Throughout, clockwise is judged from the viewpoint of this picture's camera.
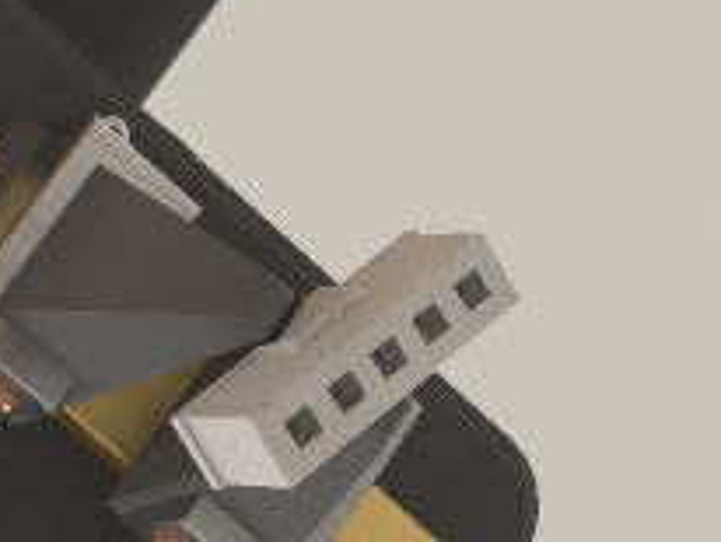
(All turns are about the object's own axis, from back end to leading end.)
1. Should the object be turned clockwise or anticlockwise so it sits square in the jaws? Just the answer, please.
Anticlockwise
